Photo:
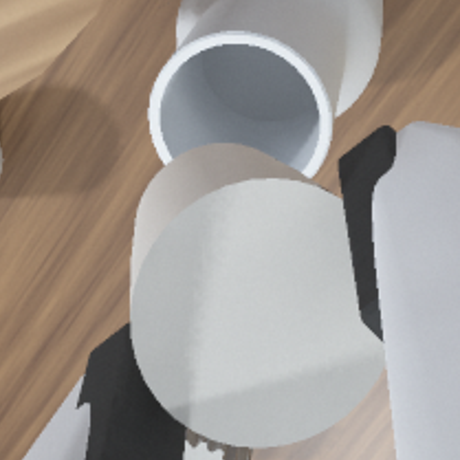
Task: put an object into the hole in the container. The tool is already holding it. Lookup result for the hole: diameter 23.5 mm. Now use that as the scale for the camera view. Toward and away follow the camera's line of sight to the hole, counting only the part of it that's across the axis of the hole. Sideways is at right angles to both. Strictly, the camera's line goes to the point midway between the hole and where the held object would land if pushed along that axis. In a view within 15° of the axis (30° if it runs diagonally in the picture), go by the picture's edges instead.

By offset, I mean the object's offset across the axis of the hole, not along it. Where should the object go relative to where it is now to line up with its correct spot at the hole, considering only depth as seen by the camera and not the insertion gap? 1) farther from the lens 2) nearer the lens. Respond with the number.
2
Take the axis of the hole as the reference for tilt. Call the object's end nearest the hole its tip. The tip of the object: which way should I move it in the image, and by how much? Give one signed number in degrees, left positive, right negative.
-11.0°
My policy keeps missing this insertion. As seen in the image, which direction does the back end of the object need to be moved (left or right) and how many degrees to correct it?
Left, 11.0 degrees
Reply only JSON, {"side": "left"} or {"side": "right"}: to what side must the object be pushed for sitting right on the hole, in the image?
{"side": "left"}
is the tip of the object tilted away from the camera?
yes
